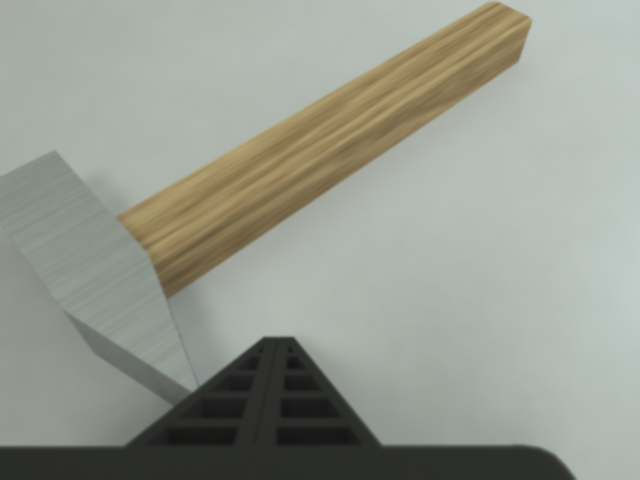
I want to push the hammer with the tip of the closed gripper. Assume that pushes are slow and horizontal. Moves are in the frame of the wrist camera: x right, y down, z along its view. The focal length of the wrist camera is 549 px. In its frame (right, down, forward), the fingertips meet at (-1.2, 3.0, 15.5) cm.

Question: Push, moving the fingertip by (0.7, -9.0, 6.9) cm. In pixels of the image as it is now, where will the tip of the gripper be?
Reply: (308, 94)

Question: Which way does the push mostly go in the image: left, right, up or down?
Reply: up

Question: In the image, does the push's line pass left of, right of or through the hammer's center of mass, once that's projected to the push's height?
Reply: Right of it

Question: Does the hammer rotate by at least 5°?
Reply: Yes.
